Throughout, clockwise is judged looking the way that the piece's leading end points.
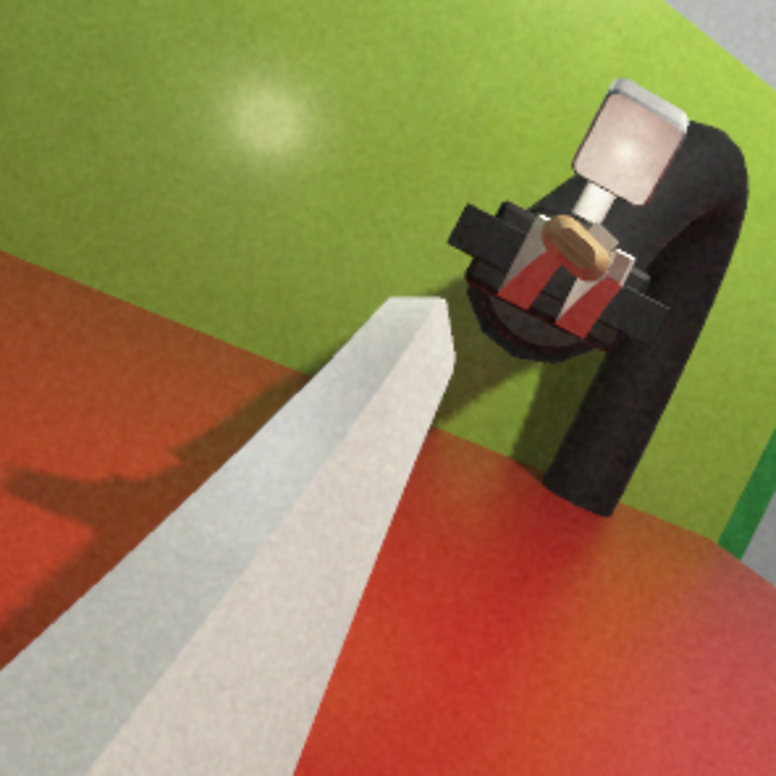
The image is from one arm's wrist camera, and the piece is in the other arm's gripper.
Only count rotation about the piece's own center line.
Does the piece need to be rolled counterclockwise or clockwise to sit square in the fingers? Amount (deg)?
15.8 degrees clockwise

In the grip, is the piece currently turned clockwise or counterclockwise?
Counterclockwise
